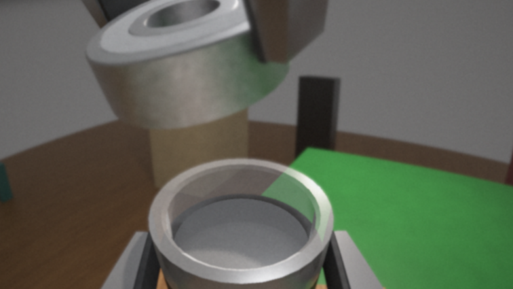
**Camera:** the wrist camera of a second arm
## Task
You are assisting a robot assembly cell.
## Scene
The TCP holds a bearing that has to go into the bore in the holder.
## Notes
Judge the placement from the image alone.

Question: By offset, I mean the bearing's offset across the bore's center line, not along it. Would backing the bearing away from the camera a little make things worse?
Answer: Yes

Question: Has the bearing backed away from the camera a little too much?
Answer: Yes

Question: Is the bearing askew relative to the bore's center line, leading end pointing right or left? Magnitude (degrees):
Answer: Right, 10°

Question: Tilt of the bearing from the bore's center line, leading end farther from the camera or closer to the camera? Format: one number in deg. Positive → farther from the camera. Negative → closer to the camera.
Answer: 15

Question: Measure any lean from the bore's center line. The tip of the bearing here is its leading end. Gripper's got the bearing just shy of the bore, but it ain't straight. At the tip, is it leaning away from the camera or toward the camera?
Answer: Away

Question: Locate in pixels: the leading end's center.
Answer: (196, 67)

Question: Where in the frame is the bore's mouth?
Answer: (241, 206)

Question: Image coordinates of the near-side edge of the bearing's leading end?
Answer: (196, 124)

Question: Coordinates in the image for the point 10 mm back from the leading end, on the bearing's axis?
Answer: (183, 18)

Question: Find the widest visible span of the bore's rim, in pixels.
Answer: 151 px

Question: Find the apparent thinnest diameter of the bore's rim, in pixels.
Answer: 100 px

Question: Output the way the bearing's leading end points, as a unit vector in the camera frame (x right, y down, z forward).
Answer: [0.12, 0.60, 0.79]

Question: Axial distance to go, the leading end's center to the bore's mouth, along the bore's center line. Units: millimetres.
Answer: 30.7 mm

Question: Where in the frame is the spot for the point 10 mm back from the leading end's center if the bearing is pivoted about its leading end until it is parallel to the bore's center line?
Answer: (194, 13)

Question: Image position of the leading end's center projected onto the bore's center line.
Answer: (241, 70)

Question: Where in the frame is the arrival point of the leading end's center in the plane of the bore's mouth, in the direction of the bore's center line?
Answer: (206, 200)
